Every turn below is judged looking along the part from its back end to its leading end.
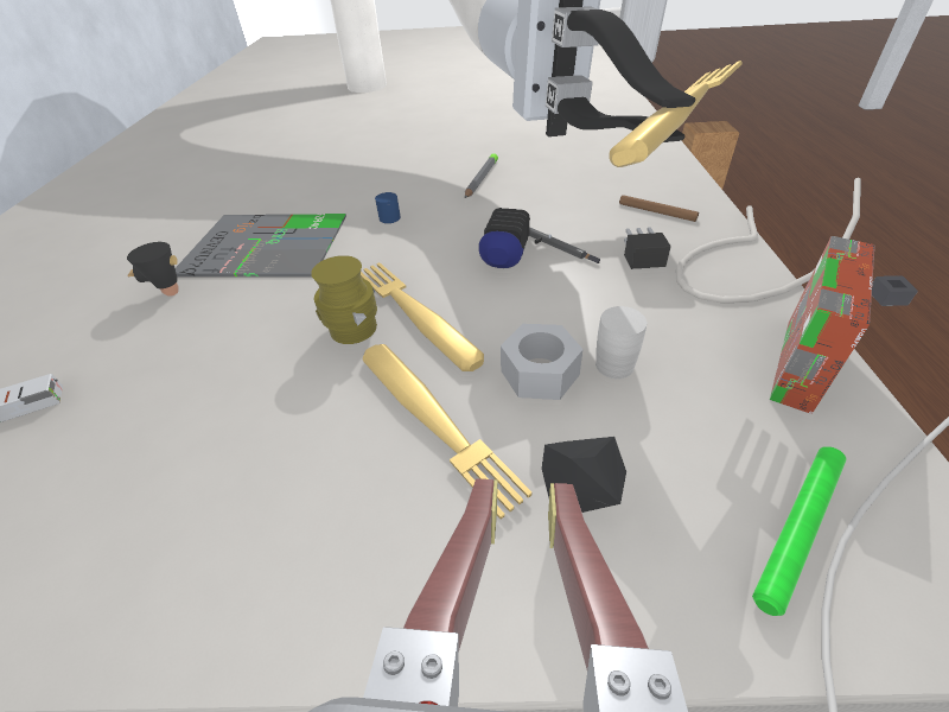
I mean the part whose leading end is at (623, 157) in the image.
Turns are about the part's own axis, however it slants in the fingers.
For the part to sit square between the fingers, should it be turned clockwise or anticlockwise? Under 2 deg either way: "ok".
Anticlockwise
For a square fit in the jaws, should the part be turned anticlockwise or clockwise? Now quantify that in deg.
Anticlockwise, 29 deg
